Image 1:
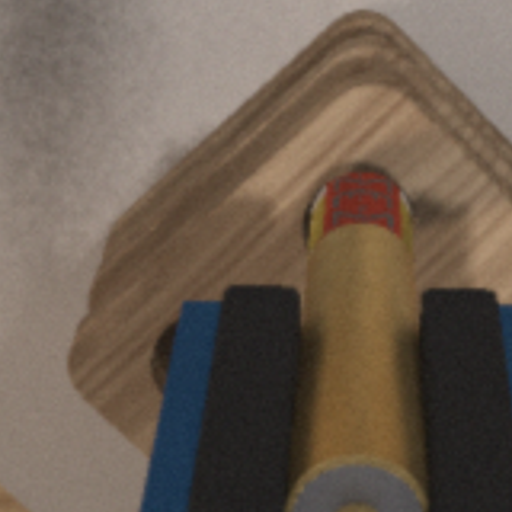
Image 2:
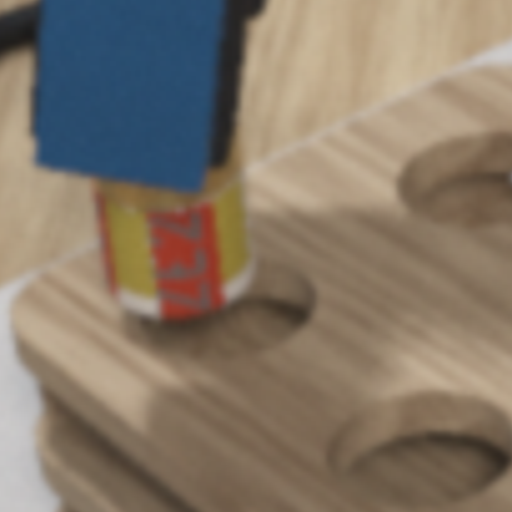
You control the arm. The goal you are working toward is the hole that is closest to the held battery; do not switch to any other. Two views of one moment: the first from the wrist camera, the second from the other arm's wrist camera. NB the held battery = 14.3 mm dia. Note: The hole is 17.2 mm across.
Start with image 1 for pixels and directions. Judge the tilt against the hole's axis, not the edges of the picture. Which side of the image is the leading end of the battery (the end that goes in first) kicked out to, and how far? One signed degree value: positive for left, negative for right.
-3°

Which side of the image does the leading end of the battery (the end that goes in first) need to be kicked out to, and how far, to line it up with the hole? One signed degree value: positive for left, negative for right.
3°

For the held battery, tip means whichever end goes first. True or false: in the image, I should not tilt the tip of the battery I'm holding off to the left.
False

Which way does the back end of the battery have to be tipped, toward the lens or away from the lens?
Toward the lens

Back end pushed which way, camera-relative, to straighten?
Toward the camera.

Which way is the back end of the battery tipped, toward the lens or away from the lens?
Away from the lens

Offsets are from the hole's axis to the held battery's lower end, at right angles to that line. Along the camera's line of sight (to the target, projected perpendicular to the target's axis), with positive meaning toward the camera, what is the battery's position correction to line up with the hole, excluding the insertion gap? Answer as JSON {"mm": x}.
{"mm": -4.0}

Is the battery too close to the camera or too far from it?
Too close

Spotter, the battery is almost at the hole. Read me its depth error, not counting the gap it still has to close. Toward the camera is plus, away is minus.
+4.0 mm
